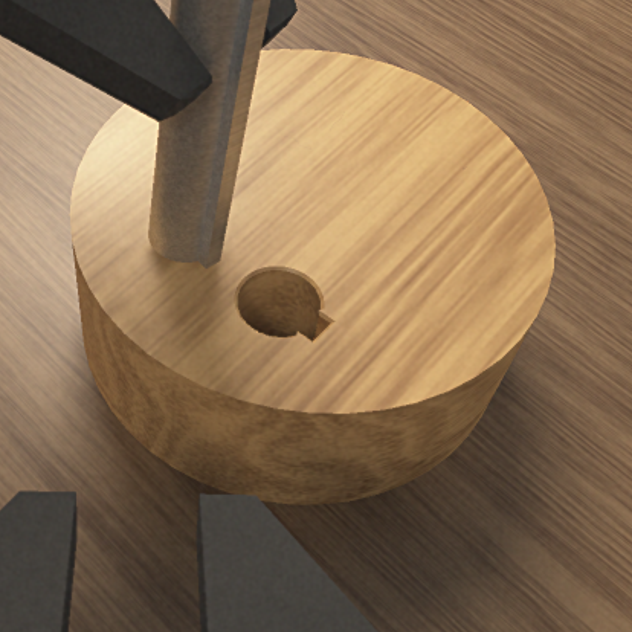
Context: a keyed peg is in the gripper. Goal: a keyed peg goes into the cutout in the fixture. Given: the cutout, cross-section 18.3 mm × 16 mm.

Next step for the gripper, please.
Tilt the keyed peg's rear end 4 deg to the left and 3 deg nearer to the camera, pivoting on its tip. Turn it 10 deg anticlockwise, as seen from its rear end. Shift the keyed peg 19.8 mm to the right and 13.4 mm nearer to the camera. Then guide it straight in.
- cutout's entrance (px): (279, 301)
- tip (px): (183, 236)
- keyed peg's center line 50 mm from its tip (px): (214, 17)
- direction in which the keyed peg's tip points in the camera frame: [-0.09, 0.59, 0.81]
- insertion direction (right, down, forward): [-0.01, 0.55, 0.83]

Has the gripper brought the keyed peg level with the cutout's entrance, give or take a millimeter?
yes
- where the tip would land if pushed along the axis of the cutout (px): (183, 238)
